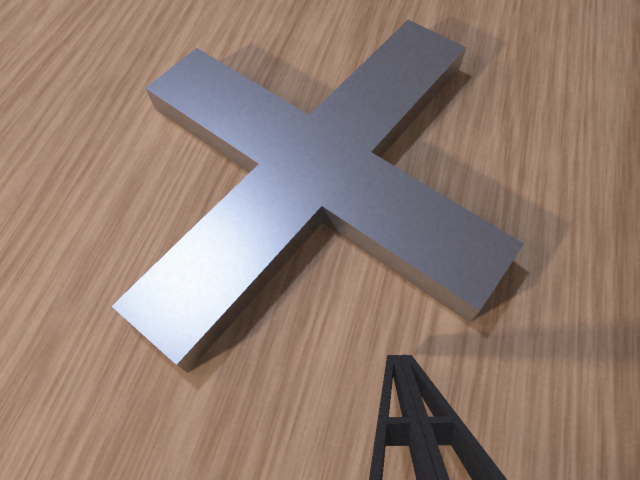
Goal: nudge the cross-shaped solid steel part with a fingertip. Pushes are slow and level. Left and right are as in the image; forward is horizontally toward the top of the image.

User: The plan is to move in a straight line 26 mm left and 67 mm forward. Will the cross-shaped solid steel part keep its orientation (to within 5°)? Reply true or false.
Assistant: true

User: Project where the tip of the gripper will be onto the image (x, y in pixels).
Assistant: (313, 176)
